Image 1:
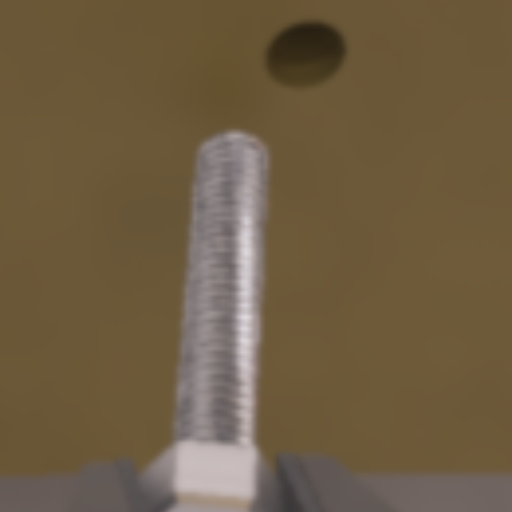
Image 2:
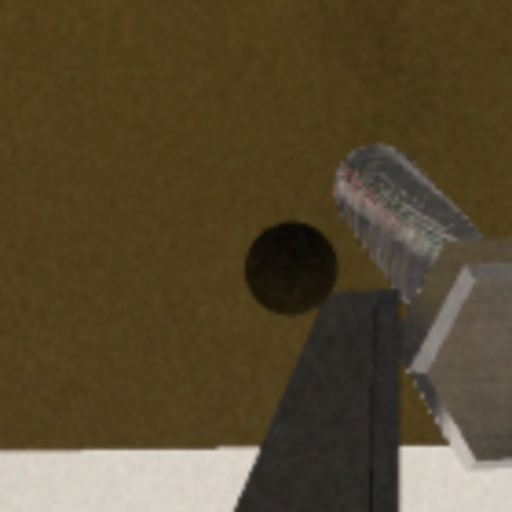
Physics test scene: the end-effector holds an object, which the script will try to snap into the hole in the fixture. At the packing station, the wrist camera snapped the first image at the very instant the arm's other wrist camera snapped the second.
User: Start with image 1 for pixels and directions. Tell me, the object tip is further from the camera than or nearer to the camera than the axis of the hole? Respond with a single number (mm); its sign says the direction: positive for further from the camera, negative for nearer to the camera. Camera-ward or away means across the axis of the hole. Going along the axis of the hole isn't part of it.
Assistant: 5
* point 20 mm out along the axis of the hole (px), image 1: (338, 204)
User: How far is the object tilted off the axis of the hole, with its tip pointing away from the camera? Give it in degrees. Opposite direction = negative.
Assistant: -2
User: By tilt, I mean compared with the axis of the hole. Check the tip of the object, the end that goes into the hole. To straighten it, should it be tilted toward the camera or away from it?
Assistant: Away from it
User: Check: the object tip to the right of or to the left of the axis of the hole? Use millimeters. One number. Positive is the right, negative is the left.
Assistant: -7
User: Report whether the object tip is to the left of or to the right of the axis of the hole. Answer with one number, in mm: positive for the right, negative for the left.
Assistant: -7
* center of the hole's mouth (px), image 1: (305, 55)
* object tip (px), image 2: (375, 186)
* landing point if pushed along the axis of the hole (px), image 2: (372, 168)
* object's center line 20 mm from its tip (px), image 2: (433, 256)
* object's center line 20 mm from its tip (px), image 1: (221, 325)
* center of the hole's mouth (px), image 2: (291, 268)
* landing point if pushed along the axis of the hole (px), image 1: (227, 125)
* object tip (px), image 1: (232, 156)
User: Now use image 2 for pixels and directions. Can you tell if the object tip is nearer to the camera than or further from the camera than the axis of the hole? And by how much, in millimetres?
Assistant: nearer, 7 mm
